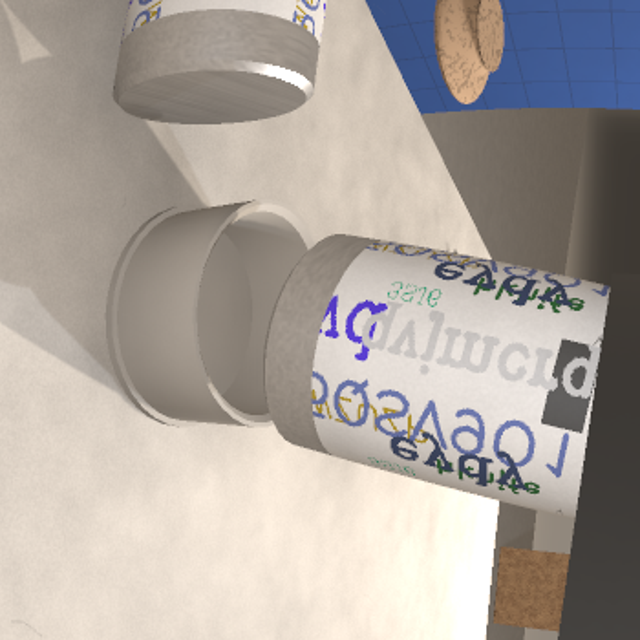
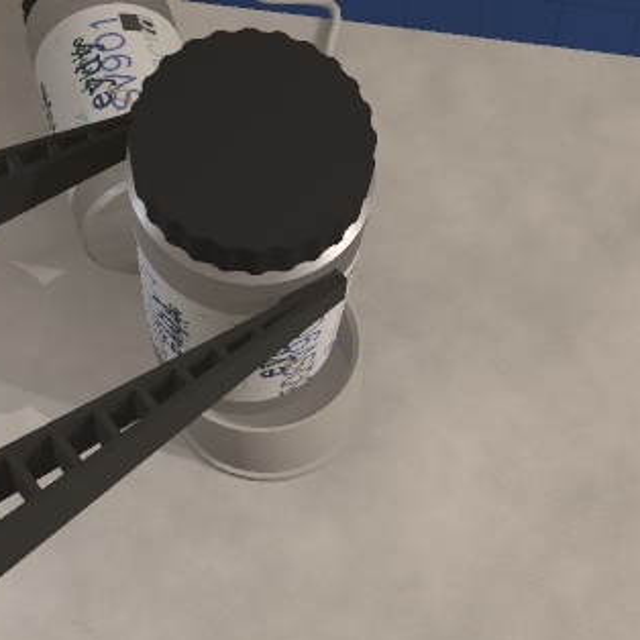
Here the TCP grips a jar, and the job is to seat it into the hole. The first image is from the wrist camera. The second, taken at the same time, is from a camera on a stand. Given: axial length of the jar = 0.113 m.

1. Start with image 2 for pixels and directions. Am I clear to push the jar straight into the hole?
No. Swing the jar's back end 5° to the left and 10° away from the viewer, pivoting on its leading end. Shift the jar 6 mm to the right and 8 mm away from the viewer. Then slide it straight in.
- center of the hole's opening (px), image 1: (270, 313)
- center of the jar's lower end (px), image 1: (319, 339)
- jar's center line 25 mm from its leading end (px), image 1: (401, 357)
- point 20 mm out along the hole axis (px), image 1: (325, 312)
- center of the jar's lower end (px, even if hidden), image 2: (243, 329)
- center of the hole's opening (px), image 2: (263, 342)
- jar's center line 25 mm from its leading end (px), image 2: (244, 297)
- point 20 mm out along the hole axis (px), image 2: (259, 310)
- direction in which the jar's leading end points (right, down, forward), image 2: [-0.10, 0.24, 0.97]
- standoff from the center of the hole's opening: 22 mm
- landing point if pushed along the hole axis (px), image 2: (248, 364)
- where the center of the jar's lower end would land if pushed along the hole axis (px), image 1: (256, 339)
